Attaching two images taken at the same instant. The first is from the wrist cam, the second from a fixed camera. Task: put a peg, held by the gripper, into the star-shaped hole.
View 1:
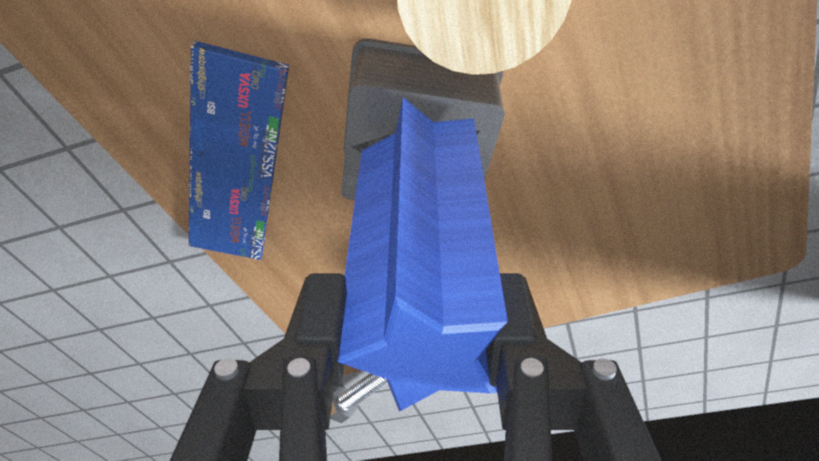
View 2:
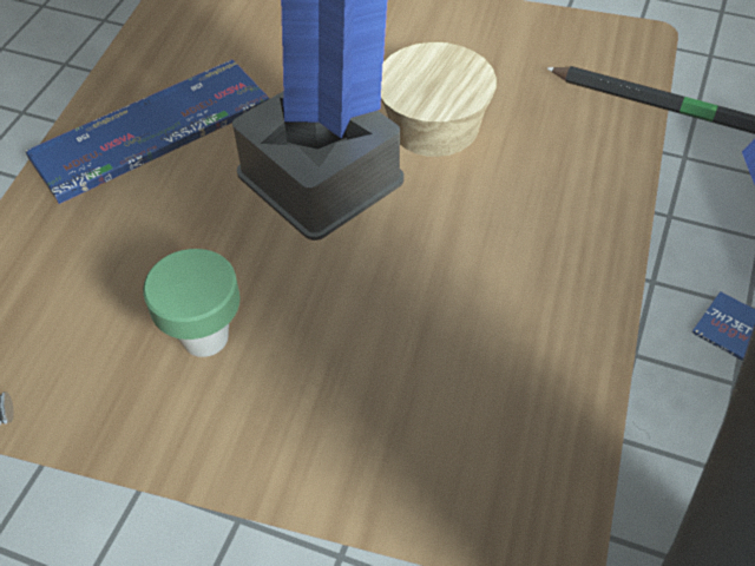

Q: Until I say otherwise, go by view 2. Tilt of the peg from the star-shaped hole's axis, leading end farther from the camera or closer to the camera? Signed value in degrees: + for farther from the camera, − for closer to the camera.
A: -3
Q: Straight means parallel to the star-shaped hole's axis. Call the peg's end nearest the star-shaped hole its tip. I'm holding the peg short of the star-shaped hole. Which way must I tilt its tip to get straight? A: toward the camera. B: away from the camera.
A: B
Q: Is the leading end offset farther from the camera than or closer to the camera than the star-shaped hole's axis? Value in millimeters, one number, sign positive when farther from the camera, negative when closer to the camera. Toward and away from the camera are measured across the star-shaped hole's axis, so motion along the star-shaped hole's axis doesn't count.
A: 4
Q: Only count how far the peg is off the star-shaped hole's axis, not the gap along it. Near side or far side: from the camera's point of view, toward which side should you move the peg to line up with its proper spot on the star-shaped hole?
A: Near side
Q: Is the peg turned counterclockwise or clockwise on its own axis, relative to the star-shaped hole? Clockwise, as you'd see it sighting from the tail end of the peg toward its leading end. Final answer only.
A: Counterclockwise
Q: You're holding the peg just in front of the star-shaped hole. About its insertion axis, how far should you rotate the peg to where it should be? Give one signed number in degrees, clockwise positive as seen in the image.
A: +9°
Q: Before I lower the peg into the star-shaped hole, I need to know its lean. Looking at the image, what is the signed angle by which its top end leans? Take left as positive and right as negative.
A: -4°
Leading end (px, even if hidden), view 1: (422, 149)
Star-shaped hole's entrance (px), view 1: (418, 156)
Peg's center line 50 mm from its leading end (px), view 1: (424, 237)
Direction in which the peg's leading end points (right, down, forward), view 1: [0.00, -0.63, 0.78]
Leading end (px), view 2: (329, 107)
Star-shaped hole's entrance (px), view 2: (315, 126)
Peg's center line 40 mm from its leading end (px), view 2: (330, 26)
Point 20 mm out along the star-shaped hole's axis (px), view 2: (312, 89)
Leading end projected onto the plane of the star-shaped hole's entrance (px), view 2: (329, 118)
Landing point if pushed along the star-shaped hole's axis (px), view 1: (422, 139)
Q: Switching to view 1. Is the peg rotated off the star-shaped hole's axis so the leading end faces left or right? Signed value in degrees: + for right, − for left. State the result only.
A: -1
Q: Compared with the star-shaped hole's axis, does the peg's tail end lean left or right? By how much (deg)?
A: Right, 1 deg
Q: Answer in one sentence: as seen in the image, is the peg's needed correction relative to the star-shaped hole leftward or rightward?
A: Its needed correction is leftward.
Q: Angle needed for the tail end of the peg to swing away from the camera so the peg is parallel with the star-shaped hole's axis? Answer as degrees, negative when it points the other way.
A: 5
